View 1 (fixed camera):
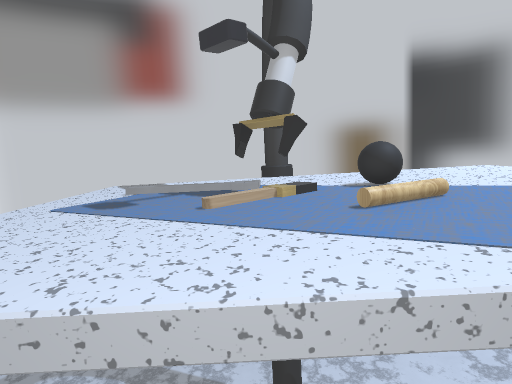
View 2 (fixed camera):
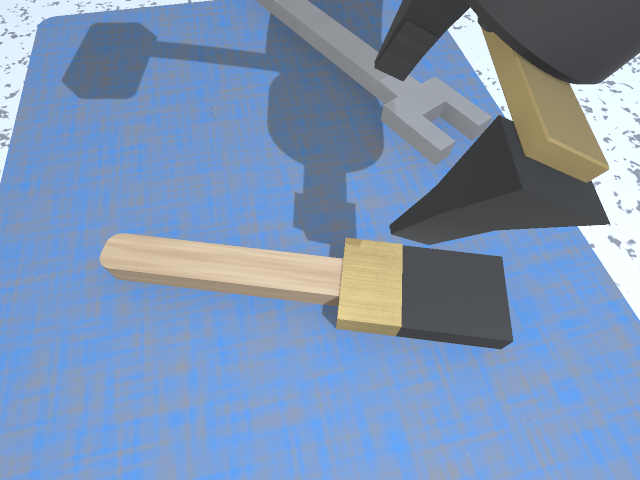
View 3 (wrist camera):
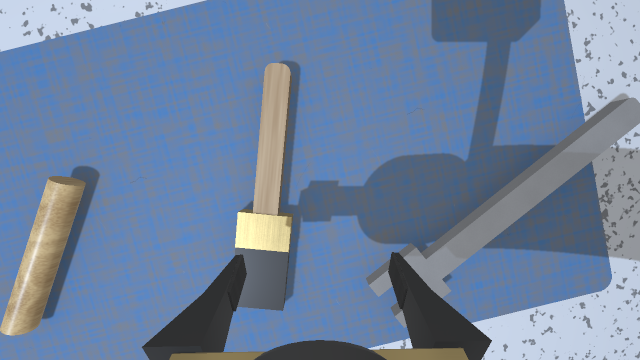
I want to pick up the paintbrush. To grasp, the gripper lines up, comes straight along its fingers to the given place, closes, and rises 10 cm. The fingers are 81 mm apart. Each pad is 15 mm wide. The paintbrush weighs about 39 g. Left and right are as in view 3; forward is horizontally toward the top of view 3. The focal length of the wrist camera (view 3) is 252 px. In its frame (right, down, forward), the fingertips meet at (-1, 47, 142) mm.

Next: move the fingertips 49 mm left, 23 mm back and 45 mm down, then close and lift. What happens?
It's held firmly, and lifts cleanly.

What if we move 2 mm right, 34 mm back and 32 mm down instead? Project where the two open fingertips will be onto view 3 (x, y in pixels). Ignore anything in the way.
(261, 294) and (377, 292)

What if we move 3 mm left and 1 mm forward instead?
(240, 261) and (384, 259)

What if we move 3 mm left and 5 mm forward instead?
(239, 255) and (384, 253)
